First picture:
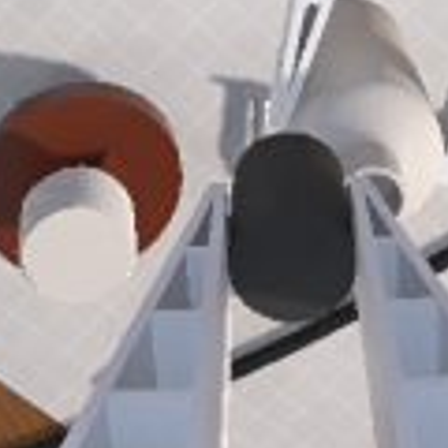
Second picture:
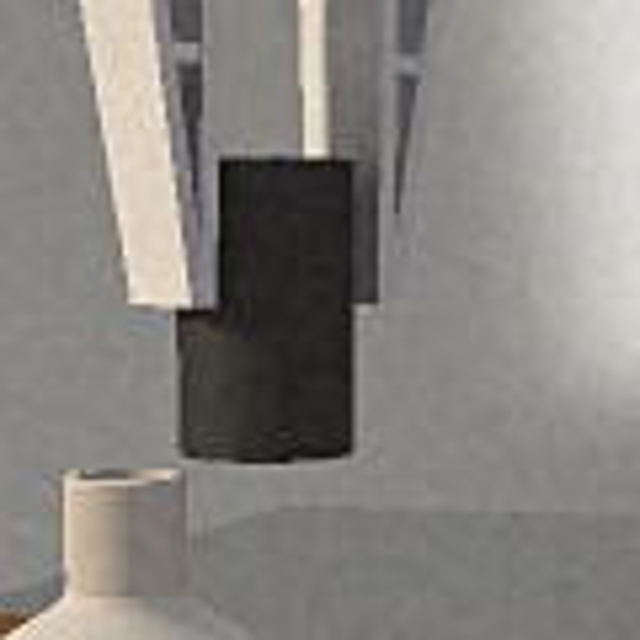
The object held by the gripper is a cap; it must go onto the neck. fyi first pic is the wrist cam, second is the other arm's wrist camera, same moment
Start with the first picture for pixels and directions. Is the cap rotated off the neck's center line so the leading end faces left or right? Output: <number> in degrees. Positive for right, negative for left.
0
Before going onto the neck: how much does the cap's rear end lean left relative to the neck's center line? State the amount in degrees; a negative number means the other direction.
0
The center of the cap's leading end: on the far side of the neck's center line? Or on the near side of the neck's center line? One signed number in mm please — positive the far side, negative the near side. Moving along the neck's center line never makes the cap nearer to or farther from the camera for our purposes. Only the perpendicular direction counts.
-6
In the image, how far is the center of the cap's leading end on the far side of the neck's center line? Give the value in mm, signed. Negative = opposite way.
-6
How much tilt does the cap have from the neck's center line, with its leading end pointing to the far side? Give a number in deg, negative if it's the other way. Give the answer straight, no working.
0
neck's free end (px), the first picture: (372, 201)
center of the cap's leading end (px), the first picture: (288, 182)
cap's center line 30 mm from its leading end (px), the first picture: (292, 266)
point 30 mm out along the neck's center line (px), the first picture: (389, 285)
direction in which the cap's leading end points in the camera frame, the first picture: [-0.01, -0.28, 0.96]
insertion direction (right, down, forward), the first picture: [-0.01, -0.28, 0.96]
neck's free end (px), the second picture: (124, 475)
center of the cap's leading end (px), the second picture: (266, 453)
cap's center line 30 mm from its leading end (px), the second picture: (264, 162)
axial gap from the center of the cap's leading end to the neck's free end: 2 mm
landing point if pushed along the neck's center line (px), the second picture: (266, 472)
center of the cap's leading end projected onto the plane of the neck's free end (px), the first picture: (288, 178)
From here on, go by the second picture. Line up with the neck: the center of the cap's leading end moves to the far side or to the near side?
near side
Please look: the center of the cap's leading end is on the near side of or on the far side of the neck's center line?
far side
